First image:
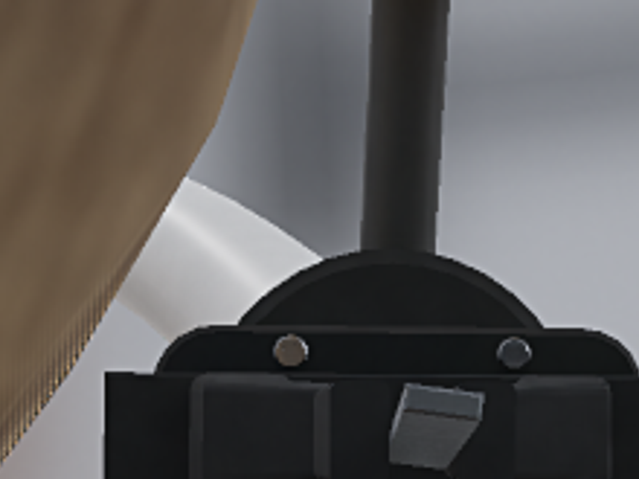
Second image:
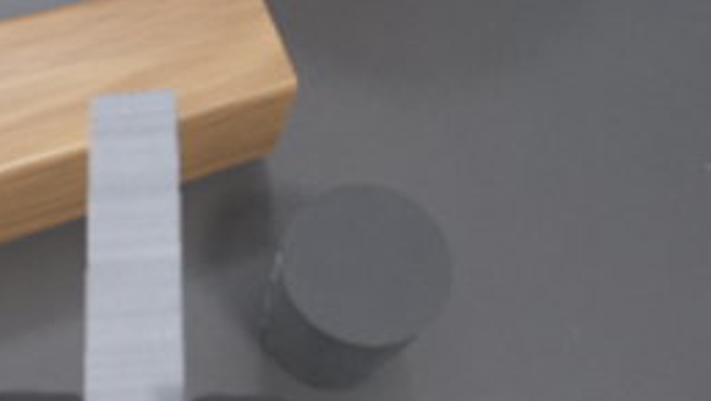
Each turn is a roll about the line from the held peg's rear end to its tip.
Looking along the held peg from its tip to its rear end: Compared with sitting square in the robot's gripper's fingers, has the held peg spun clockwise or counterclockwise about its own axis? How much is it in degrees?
8 deg clockwise
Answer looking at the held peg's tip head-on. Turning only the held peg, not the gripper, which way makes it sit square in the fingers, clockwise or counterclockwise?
Counterclockwise
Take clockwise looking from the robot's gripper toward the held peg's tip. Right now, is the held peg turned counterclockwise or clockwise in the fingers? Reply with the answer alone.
Counterclockwise
